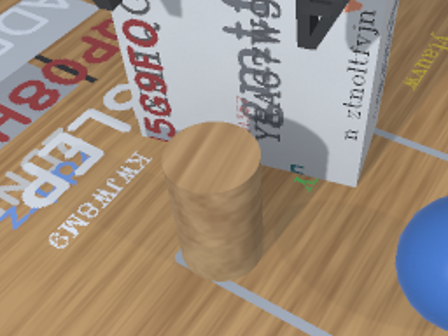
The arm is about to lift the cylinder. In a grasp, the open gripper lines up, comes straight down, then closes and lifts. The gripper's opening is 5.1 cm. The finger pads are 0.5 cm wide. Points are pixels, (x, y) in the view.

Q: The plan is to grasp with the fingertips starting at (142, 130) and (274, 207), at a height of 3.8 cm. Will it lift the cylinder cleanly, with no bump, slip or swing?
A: Yes.
